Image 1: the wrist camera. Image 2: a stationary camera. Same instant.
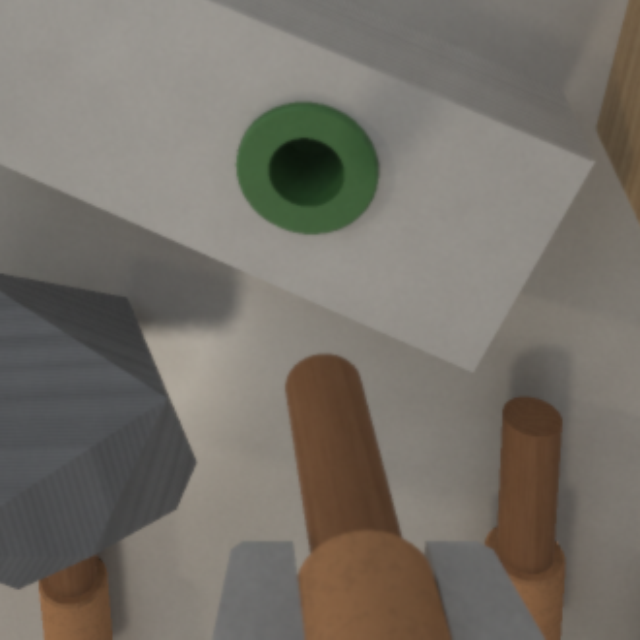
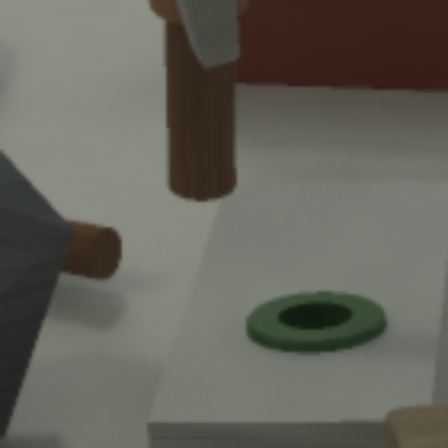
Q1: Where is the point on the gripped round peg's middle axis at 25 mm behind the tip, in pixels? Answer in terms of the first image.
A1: x=362, y=574

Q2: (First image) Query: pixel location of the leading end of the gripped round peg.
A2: x=323, y=386

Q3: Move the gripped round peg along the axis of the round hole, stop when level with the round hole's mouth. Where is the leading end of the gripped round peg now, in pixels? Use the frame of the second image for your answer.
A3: x=213, y=341

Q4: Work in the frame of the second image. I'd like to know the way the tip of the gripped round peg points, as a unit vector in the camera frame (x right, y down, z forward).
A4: [0.06, 0.88, 0.48]

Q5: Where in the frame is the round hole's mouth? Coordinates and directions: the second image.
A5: x=315, y=315

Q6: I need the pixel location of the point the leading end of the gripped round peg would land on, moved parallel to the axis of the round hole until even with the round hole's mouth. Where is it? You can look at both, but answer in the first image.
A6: x=331, y=276

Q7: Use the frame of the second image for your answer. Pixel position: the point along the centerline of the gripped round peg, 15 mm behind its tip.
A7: x=200, y=82

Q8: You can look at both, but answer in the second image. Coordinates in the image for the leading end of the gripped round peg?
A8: x=202, y=184

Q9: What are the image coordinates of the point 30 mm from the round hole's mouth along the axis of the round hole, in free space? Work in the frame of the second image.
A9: x=303, y=103

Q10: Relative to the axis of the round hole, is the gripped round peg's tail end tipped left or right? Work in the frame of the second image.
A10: Right

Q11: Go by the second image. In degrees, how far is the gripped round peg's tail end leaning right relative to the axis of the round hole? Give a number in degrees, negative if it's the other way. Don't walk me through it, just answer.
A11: 3

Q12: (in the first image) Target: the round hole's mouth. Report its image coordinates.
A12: x=306, y=172

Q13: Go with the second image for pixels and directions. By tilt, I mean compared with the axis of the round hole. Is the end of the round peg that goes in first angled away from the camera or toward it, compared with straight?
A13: away

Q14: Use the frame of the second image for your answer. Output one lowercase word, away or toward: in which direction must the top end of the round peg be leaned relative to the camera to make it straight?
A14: away

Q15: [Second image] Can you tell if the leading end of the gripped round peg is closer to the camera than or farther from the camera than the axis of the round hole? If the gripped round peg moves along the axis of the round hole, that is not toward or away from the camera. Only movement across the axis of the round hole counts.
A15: Closer

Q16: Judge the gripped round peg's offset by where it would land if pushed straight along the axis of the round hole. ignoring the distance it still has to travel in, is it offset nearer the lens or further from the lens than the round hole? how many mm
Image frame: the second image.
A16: nearer the lens, 7.4 mm
